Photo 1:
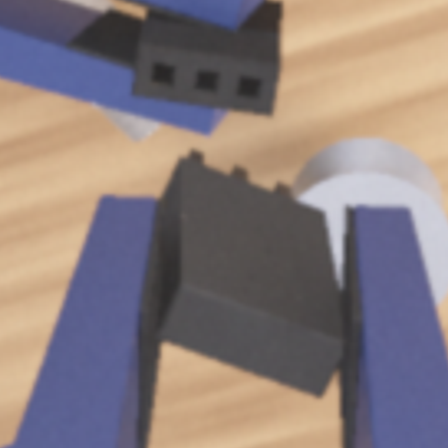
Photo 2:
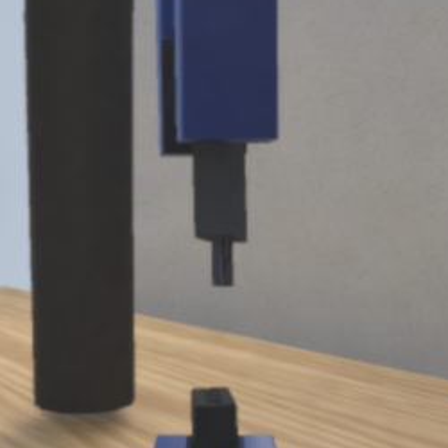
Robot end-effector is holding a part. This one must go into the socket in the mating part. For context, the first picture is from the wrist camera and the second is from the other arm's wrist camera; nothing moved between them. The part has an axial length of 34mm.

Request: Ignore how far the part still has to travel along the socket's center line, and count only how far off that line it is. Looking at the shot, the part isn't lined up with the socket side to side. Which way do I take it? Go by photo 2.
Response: Left
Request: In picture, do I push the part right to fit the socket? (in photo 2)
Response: No
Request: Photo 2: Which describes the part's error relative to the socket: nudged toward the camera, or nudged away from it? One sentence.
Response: It's nudged away from the camera.
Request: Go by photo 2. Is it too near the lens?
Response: No
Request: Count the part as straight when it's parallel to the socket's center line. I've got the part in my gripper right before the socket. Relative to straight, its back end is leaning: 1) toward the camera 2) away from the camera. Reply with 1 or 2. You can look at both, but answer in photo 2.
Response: 2
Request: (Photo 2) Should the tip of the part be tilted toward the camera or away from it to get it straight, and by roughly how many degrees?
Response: Away from the camera, 4°
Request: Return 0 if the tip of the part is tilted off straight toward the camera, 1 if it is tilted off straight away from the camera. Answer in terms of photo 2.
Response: 0
